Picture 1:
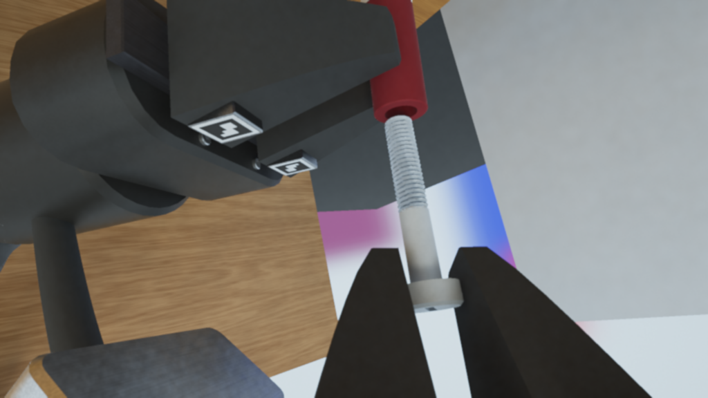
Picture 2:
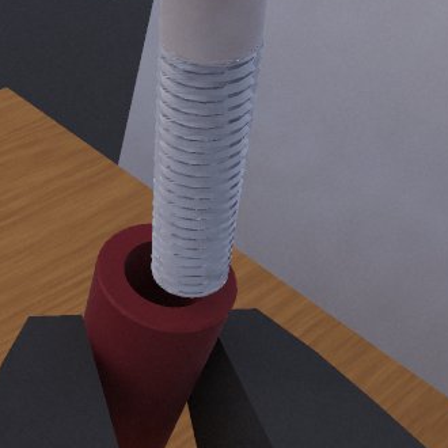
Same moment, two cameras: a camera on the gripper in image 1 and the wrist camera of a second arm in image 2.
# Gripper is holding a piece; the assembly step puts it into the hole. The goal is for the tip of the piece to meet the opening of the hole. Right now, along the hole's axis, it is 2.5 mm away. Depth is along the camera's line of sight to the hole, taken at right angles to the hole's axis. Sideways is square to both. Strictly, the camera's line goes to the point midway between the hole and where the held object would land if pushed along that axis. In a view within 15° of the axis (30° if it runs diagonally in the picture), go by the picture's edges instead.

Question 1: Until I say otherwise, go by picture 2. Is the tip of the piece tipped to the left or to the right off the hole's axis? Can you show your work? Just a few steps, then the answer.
Tip at (189, 270)
30 mm back along its center line: (207, 71)
If it were straight, that would be at (263, 78)
The difference has a component of 54.8 px to the left
At about 10.3 px/mm, that's 54.8 / 10.3 = 5.3 mm
Its rear end leans asin(5.3 / 30) = 10° that way, so its tip points to the right
=> Right
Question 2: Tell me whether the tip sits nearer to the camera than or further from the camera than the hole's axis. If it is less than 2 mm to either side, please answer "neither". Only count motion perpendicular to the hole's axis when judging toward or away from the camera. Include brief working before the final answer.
Picture 2: tip at (189, 270), hole at (166, 272)
Picture 1: tip at (397, 123), hole at (400, 113)
Let g be the gap along the axis, d the offset away from picture 2's camera, and s the offset to the right in picture 2
s ≈ 2.6 mm
In picture 2 it looks 1.2 mm out along the axis: 0.67 g + 0.74 d - 0.01 s = 1.2
In picture 1 it looks -1.5 mm across the axis (right is positive): 0.93 d - 0.37 s = -1.5
Solving: g = 2.5 mm, d = -0.6 mm
=> neither
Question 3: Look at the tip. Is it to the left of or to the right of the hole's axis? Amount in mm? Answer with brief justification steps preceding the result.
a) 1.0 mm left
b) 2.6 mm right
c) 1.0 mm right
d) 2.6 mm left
Tip at (189, 270), hole at (166, 272)
Gap along the axis ≈ 2.5 mm
Pushed straight in, it lands at (184, 282)
Its miss has a component of 20.2 px to the right
Scale that way ≈ 7.75 px/mm
Offset = 20.2 / 7.75 = 2.6 mm
=> b
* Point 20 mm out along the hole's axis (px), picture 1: (408, 167)
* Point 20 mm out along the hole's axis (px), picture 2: (205, 161)
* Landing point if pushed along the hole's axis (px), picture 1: (397, 116)
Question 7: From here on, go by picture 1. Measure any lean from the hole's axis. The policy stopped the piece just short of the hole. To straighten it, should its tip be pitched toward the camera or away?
Its tip should be pitched toward the camera.
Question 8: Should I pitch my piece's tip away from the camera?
No.
